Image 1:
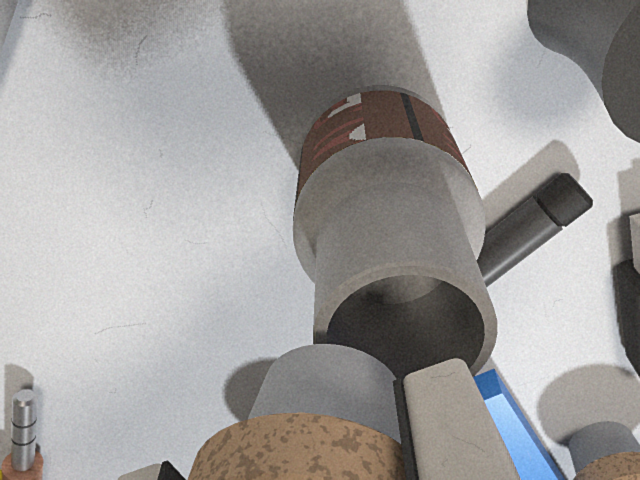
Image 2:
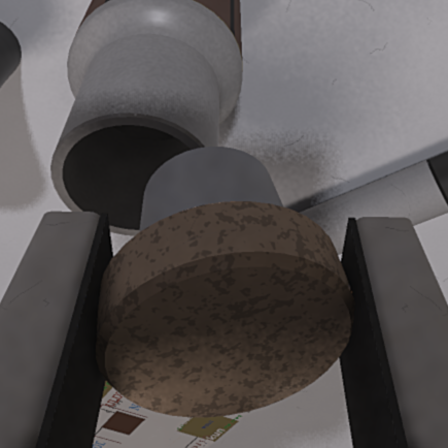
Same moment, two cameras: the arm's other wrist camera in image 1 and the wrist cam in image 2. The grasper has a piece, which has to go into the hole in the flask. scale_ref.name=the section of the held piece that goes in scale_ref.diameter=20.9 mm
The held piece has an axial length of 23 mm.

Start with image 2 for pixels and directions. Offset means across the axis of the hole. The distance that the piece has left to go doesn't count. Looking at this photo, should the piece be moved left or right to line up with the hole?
It should be moved left.
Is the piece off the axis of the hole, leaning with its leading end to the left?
Yes
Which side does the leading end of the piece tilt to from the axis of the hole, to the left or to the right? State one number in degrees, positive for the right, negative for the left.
-8
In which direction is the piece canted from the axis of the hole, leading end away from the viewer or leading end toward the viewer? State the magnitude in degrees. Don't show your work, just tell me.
1 degree away
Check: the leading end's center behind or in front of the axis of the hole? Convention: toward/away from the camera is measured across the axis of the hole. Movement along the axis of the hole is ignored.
In front
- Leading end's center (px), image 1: [332, 393]
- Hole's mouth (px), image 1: [405, 340]
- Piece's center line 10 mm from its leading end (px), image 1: [322, 457]
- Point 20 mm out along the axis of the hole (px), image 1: [424, 462]
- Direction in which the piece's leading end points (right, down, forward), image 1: [0.13, -0.57, 0.81]
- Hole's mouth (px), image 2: [134, 180]
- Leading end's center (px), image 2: [209, 196]
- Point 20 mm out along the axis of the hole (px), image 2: [110, 298]
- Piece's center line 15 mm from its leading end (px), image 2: [222, 285]
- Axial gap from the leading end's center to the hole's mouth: 4.2 mm
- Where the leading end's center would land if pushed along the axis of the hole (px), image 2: [209, 176]
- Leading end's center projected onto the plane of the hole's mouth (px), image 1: [332, 372]
